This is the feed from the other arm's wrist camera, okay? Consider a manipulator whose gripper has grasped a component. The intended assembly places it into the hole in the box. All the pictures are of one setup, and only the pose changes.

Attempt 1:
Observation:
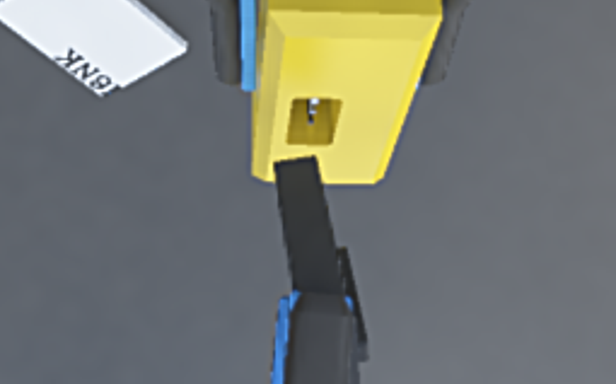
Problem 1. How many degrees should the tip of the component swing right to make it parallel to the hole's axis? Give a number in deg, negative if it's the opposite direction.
7
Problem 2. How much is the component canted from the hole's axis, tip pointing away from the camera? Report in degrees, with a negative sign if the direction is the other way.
19
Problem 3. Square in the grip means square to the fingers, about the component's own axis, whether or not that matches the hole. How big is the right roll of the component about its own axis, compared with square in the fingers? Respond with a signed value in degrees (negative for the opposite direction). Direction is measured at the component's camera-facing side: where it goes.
-4
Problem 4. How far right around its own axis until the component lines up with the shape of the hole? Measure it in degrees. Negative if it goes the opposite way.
8
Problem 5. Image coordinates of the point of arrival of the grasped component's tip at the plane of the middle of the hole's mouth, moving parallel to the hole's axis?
(297, 129)
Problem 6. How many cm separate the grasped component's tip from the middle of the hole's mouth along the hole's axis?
0.85 cm

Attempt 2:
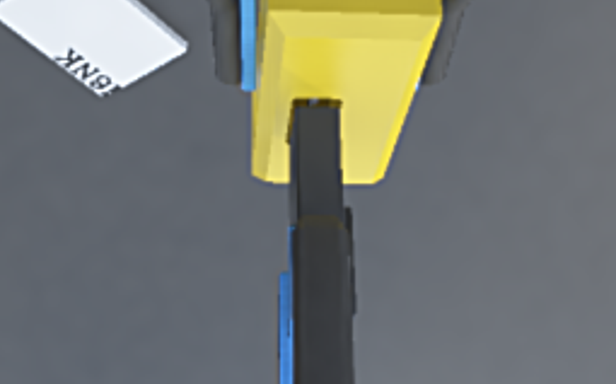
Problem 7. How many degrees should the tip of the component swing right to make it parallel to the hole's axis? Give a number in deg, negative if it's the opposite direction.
0
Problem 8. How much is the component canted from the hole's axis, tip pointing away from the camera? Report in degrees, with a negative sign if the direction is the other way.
0
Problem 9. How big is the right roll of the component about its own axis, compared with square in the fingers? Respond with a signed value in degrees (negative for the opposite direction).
0
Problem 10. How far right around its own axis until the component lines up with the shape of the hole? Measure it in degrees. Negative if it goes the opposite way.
0
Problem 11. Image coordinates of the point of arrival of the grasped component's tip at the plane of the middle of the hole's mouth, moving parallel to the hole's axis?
(313, 122)
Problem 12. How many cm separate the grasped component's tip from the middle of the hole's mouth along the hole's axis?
0.08 cm
